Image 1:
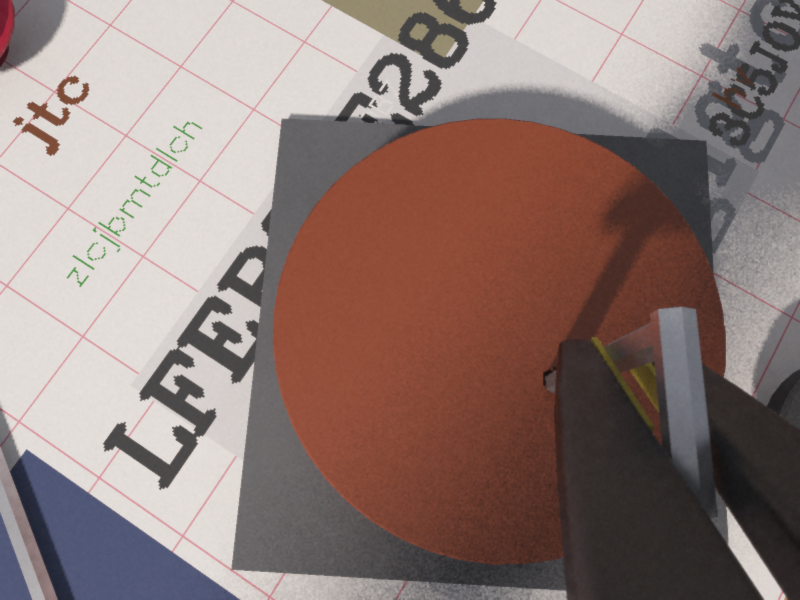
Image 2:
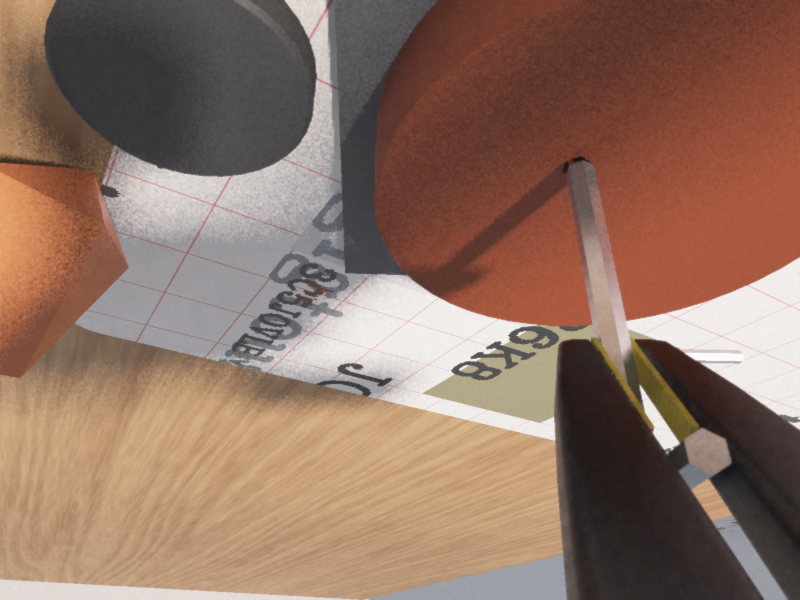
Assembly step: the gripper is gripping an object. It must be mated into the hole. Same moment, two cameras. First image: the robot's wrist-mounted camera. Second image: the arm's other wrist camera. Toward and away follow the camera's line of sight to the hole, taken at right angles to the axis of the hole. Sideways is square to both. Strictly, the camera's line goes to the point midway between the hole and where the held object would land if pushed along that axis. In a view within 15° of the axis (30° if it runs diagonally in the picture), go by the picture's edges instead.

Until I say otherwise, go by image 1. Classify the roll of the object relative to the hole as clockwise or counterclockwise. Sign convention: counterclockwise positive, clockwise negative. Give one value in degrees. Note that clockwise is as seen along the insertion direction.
3

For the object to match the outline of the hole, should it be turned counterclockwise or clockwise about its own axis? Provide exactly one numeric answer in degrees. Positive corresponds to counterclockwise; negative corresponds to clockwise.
-3

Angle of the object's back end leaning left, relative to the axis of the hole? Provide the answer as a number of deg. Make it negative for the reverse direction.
0

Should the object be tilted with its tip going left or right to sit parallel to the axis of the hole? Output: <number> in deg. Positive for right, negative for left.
0

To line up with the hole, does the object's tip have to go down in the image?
no

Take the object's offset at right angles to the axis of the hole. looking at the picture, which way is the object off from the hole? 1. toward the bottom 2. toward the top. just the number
1
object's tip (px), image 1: x=556, y=382
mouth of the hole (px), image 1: x=554, y=378
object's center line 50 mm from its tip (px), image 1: x=631, y=350
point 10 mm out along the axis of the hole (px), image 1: x=565, y=374
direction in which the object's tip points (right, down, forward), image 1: [0.00, 0.22, 0.97]
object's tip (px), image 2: x=579, y=168
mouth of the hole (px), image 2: x=576, y=166
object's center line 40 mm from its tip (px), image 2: x=613, y=343
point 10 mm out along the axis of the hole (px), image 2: x=583, y=204
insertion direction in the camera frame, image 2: [0.00, -0.86, 0.51]
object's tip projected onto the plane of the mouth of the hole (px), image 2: x=578, y=163
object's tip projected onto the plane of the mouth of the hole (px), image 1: x=554, y=383
